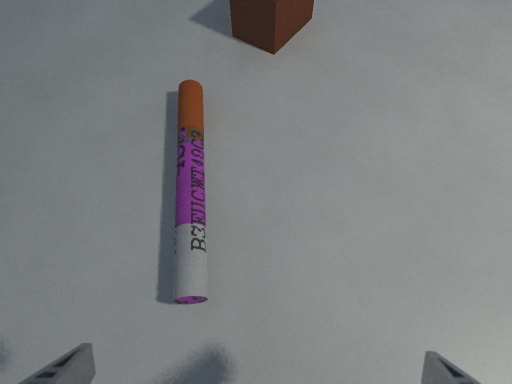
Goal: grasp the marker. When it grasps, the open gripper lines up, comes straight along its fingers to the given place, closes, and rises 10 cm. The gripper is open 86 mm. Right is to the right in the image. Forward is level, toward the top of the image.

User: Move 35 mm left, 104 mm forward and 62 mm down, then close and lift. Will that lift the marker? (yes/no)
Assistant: yes
